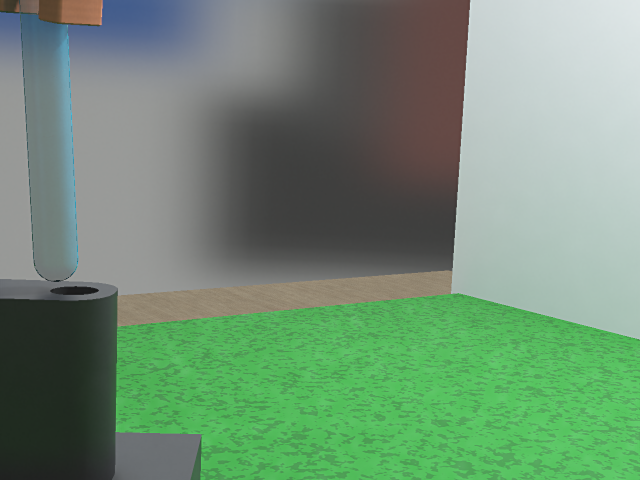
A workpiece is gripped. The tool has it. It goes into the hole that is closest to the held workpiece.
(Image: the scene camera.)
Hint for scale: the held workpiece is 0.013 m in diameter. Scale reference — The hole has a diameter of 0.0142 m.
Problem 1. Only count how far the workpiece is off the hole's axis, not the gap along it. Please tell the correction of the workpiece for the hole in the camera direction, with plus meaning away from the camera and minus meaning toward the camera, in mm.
-3.0 mm

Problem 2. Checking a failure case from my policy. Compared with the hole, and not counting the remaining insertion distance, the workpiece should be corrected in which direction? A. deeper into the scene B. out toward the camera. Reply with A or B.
B

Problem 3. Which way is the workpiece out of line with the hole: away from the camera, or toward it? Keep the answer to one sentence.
It is out of line away from the camera.

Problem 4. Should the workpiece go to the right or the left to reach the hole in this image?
The right

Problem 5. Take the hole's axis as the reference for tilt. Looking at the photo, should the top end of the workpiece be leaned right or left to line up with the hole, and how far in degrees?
Right, 3.0°

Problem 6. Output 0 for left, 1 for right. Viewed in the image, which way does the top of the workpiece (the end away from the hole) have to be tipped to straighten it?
1
